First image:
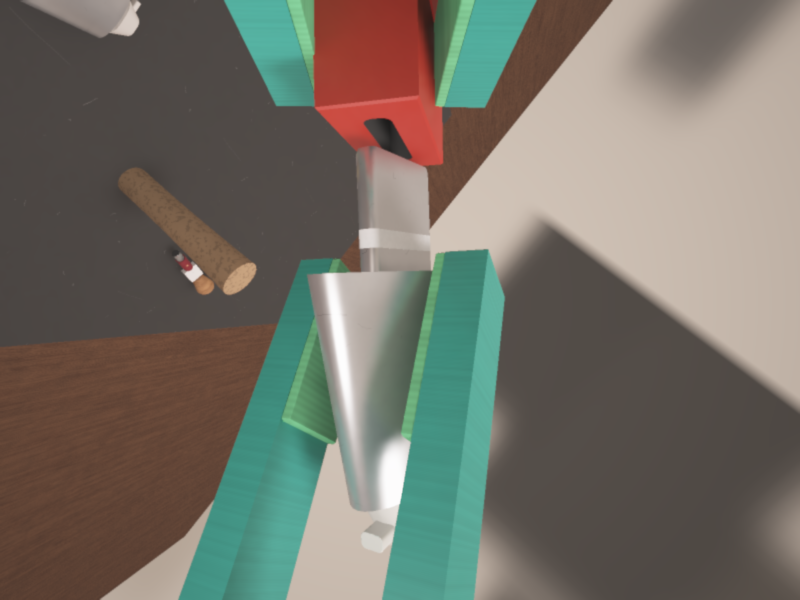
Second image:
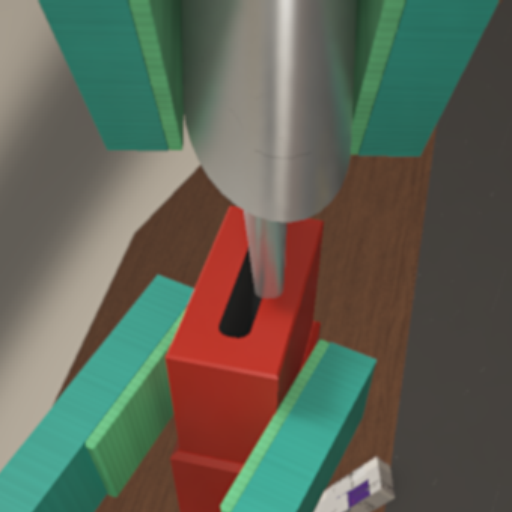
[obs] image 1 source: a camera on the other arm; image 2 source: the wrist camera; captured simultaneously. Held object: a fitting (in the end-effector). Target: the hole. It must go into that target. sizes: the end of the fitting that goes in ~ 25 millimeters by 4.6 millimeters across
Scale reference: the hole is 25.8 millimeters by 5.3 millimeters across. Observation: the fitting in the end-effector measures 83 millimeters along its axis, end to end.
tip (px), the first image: (394, 159)
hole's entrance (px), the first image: (390, 142)
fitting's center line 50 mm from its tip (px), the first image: (403, 386)
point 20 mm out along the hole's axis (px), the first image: (392, 240)
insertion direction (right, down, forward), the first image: [-0.02, -1.00, -0.02]
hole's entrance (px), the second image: (251, 282)
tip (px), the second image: (262, 250)
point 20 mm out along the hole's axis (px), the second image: (251, 172)
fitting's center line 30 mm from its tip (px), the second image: (264, 59)
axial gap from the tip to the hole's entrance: 0.0018 m
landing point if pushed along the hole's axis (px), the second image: (262, 259)
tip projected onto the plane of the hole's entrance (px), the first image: (394, 151)
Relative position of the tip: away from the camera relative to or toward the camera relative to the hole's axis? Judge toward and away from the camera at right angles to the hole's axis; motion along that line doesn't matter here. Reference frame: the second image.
away
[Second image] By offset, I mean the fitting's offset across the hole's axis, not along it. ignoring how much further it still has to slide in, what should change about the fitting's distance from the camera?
make it closer
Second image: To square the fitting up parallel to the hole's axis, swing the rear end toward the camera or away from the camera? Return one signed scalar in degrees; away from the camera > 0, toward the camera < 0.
-2
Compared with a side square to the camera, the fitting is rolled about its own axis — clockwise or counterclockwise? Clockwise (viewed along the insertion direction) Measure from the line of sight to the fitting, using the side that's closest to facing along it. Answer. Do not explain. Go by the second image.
counterclockwise
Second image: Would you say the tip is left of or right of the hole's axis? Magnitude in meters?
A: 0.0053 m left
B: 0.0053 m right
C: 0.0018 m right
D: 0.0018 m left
C
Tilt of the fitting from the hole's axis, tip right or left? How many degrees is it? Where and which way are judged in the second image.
0 degrees
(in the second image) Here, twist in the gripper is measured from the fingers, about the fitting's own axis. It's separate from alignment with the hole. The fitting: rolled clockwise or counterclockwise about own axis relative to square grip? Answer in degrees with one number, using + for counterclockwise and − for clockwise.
7
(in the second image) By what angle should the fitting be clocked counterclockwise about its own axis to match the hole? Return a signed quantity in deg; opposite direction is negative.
-19
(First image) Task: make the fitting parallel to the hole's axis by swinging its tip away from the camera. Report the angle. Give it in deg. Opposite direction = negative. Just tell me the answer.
1
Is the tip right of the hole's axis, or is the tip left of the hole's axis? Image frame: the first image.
right
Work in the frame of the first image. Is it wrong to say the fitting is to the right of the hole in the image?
No
